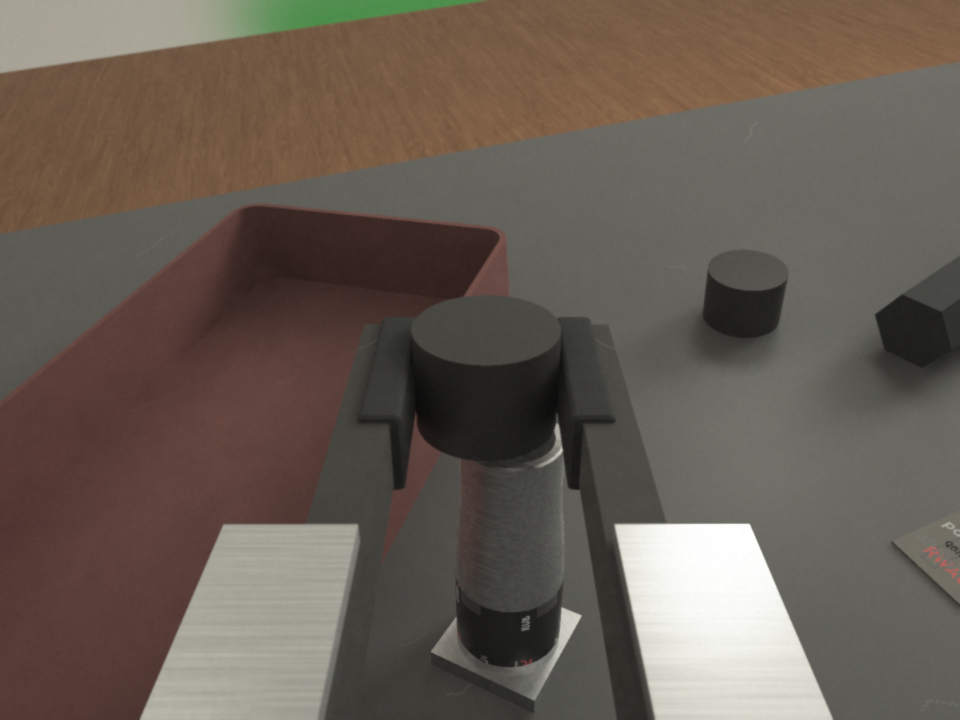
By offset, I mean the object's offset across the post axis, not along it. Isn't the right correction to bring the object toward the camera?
No
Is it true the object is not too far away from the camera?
Yes
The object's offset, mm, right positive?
-6 mm
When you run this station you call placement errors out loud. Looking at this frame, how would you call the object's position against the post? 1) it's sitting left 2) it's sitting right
1
